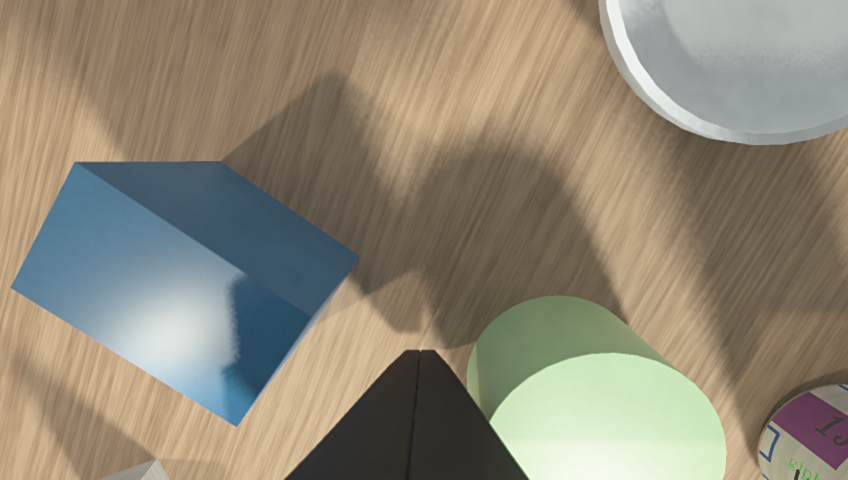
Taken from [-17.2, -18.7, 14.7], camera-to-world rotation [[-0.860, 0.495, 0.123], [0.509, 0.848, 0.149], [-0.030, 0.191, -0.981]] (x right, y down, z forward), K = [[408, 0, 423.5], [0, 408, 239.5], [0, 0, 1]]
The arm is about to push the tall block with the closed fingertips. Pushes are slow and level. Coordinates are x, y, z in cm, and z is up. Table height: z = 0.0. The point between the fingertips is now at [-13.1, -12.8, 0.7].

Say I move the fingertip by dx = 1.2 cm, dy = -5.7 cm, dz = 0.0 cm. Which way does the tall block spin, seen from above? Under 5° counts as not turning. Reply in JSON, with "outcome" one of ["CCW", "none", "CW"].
{"outcome": "CCW"}
